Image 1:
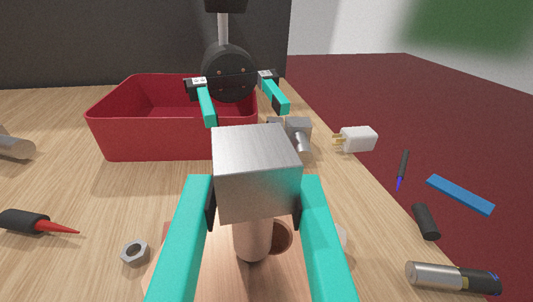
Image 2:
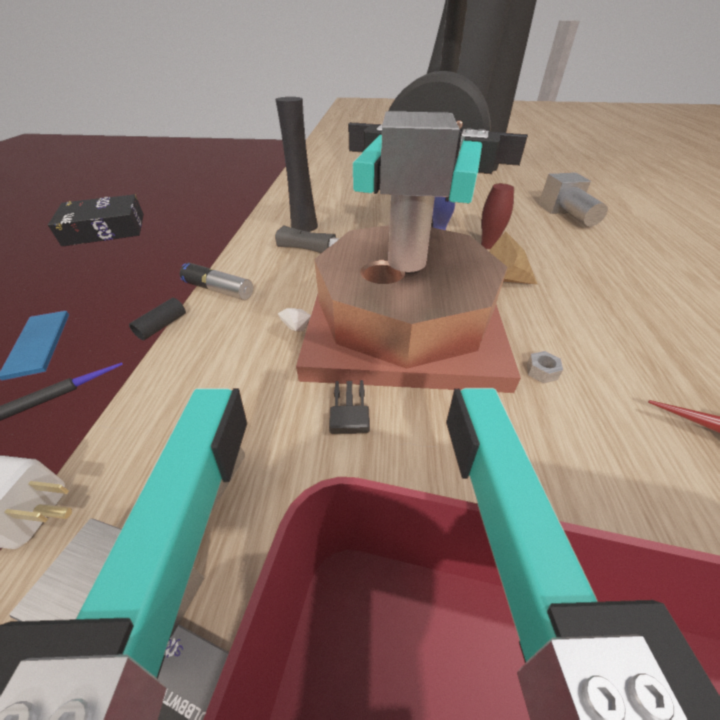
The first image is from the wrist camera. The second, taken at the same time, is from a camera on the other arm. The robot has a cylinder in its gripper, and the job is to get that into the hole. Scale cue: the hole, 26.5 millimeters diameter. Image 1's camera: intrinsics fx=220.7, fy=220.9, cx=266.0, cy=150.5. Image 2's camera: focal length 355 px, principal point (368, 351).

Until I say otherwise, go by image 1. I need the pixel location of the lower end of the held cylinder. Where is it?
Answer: (252, 242)

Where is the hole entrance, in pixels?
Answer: (272, 235)

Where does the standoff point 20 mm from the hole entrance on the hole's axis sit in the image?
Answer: (273, 218)

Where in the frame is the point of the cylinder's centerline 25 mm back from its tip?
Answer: (252, 220)

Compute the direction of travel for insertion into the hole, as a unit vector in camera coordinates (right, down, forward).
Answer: [-0.04, 0.80, 0.59]

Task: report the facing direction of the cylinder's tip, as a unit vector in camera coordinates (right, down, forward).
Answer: [-0.04, 0.80, 0.59]

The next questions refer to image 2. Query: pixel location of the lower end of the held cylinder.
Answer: (406, 261)

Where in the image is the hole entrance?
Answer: (382, 271)

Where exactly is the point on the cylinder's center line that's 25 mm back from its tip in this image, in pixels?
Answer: (410, 226)

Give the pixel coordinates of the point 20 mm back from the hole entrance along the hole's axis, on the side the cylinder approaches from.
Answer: (383, 244)

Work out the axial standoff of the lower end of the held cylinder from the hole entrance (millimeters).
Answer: 5

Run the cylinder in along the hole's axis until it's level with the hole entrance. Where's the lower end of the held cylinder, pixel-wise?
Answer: (406, 268)

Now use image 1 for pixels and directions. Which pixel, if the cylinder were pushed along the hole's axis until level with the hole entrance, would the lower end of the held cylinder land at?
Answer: (252, 246)

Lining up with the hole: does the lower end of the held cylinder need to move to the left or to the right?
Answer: Right

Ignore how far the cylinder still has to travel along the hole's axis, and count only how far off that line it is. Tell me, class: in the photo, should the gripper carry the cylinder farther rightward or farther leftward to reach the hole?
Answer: It should carry it farther rightward.

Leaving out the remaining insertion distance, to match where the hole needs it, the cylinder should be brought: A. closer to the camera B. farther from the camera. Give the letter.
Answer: B

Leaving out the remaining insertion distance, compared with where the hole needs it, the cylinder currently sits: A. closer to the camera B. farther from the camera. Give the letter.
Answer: A

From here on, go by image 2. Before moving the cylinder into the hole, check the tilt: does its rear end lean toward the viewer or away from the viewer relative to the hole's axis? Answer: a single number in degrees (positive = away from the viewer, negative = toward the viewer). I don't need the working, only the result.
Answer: 0

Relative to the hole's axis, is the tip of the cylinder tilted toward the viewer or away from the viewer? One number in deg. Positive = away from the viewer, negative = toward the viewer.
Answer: 0
